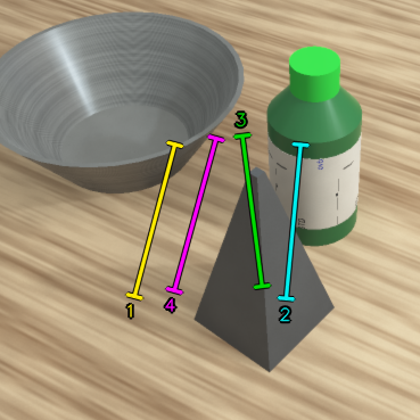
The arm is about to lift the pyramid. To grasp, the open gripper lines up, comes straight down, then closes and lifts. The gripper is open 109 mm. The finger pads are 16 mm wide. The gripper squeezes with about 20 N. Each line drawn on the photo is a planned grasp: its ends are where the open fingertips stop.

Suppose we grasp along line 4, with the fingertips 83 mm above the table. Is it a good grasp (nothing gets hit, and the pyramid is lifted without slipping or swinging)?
No
